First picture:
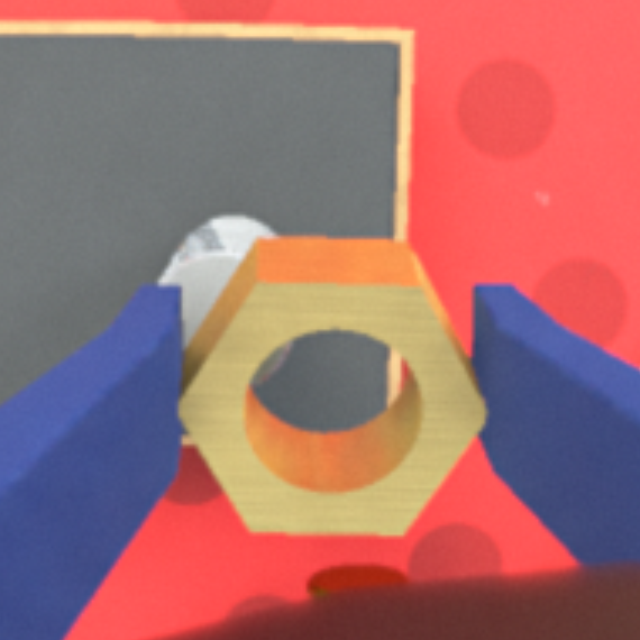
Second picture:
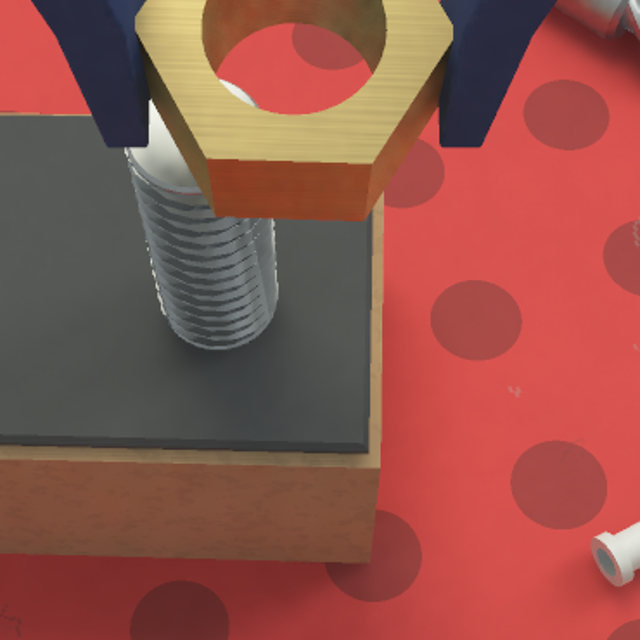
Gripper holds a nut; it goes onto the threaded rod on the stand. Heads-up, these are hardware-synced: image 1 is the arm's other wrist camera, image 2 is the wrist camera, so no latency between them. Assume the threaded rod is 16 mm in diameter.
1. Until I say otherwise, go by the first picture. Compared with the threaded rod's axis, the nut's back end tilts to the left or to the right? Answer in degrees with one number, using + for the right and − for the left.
1
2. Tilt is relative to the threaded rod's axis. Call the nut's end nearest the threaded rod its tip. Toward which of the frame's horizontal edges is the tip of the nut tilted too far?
Toward the top edge
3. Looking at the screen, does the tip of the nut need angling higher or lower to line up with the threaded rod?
Lower
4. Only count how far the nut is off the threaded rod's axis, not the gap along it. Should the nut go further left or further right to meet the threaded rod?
left
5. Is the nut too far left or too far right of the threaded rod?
right
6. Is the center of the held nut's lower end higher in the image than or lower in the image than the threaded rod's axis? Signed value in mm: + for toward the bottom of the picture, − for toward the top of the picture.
2
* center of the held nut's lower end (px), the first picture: (326, 358)
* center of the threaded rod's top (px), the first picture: (222, 323)
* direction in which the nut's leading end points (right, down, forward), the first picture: [0.00, -0.42, 0.91]
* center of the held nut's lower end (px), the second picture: (294, 100)
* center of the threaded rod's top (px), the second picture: (194, 130)
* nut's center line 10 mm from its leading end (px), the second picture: (294, 48)
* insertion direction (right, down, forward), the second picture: [0.02, 0.35, 0.94]
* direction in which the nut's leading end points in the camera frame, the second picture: [0.00, 0.15, 0.99]
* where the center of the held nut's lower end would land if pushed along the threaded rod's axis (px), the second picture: (295, 147)
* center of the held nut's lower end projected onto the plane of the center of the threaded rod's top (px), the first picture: (325, 344)
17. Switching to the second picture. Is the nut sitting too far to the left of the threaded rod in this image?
No
